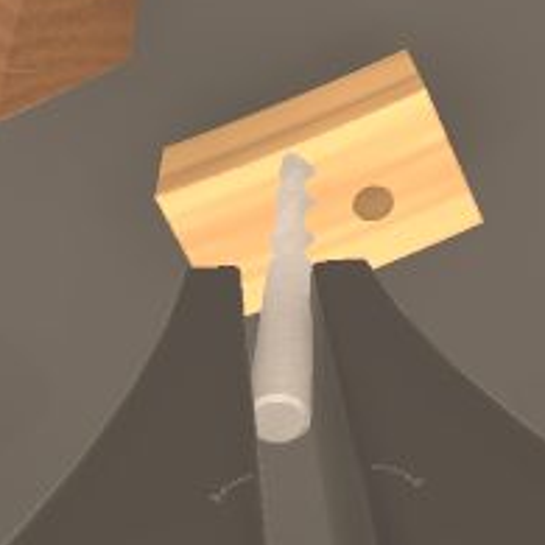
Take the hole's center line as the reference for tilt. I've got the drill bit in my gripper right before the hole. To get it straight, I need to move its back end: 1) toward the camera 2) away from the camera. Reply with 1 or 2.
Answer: 2

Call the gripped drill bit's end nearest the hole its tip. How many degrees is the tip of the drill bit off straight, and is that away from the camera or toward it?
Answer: 8°, away from the camera

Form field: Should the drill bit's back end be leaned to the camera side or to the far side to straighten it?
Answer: The back end should be leaned 8° to the far side.

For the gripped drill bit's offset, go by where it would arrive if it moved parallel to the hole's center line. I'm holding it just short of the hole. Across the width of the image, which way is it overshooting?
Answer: To the left.

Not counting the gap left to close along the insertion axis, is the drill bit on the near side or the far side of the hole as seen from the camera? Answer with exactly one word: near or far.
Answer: near

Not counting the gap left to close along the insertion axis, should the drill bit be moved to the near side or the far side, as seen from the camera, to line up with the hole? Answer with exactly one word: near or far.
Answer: far

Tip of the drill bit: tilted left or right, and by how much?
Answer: Right by 3°
